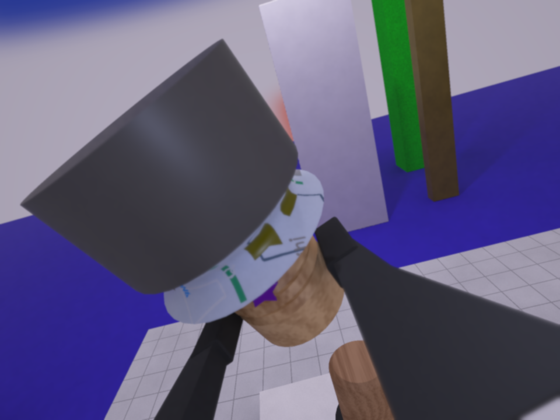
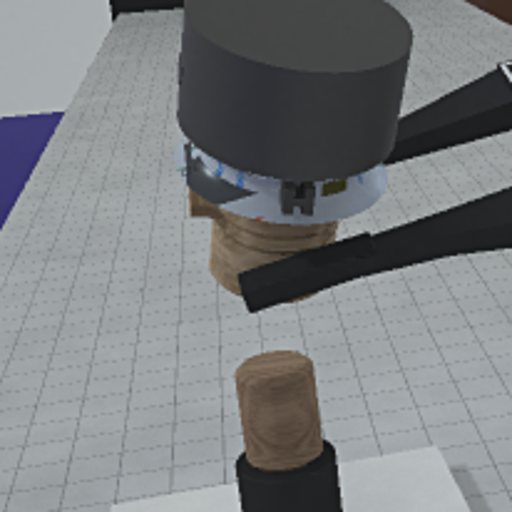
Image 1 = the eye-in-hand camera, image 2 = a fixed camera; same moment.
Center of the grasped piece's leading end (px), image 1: (299, 299)
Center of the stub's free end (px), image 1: (358, 360)
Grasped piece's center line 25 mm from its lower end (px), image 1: (258, 256)
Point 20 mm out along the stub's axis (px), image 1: (348, 320)
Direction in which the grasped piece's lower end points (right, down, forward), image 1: [0.55, 0.68, 0.49]
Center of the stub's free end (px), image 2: (273, 363)
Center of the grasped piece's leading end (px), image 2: (270, 267)
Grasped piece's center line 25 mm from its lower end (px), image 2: (279, 195)
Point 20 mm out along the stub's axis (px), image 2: (265, 303)
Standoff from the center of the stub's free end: 36.3 mm
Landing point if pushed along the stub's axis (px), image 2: (284, 381)
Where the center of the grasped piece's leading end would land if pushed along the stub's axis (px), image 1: (322, 373)

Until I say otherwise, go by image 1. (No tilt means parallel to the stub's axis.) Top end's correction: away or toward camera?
away

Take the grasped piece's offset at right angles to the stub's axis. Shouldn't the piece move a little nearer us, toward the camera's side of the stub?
No

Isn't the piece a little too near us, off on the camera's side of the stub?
Yes

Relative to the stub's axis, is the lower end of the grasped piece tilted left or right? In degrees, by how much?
19° right
